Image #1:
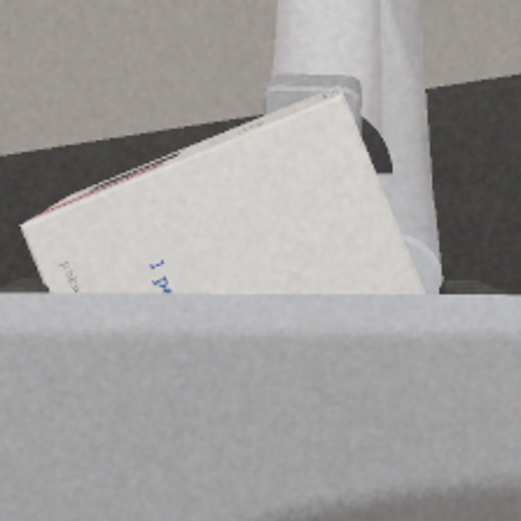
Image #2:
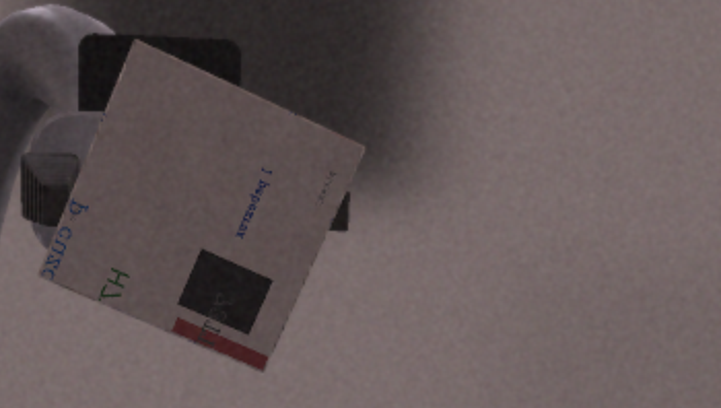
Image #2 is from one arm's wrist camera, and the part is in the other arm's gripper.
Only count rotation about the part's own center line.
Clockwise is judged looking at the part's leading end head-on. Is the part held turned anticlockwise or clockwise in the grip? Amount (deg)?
clockwise, 23°
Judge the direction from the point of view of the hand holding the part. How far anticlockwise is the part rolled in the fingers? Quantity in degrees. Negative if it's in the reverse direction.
23
